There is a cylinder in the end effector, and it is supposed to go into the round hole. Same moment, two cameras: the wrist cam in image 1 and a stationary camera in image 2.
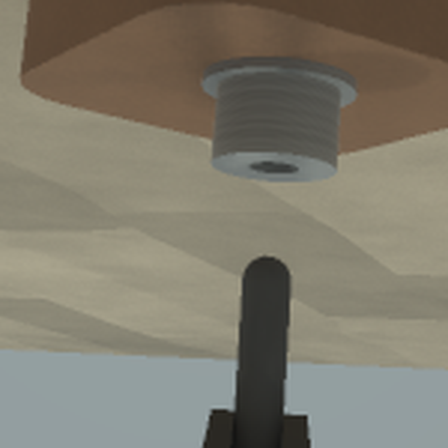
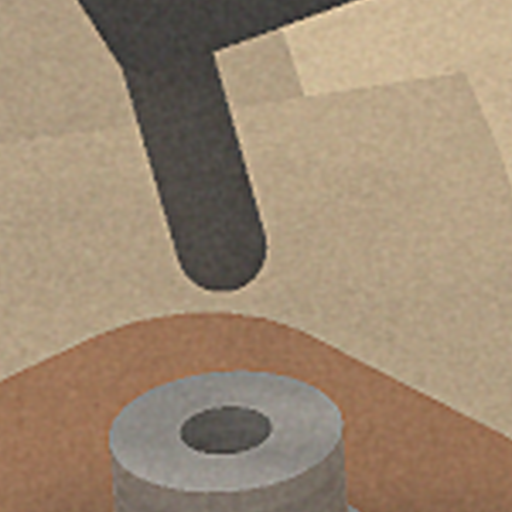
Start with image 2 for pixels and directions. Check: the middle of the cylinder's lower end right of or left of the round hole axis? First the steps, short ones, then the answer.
Tip at [232, 285], round hole at [226, 430]
Gap along the axis ≈ 11.8 mm
Pushed straight in, it lands at [242, 432]
Its miss has a component of 16.8 px right
Scale that way ≈ 14.36 px/mm
Offset = 16.8 / 14.36 = 1.2 mm
Final answer: right
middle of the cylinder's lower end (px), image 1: [268, 256]
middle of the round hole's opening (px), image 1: [273, 167]
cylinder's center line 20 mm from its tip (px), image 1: [258, 416]
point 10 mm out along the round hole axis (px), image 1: [268, 244]
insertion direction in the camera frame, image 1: [0.08, -0.96, 0.26]
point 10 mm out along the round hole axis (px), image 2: [217, 306]
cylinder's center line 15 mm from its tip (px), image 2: [177, 93]
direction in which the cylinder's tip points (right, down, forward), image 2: [0.21, 0.88, 0.42]
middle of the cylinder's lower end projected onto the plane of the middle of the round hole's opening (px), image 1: [274, 165]
